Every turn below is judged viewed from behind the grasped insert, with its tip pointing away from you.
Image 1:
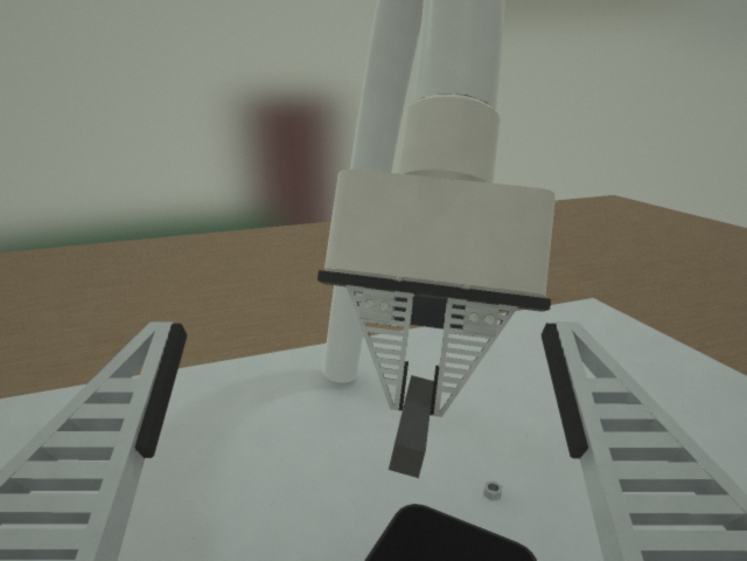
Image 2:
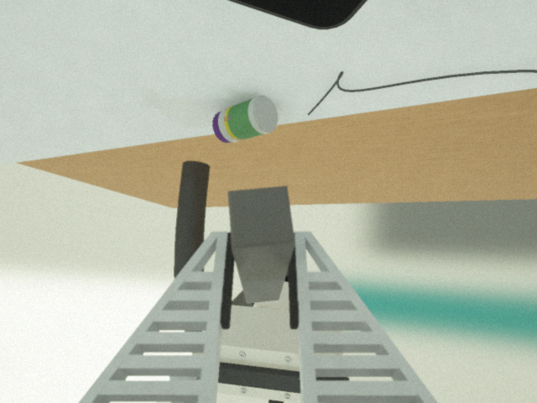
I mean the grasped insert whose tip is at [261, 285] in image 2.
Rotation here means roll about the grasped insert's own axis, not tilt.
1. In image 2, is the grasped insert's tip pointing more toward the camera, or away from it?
away
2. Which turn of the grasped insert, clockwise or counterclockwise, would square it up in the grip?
clockwise
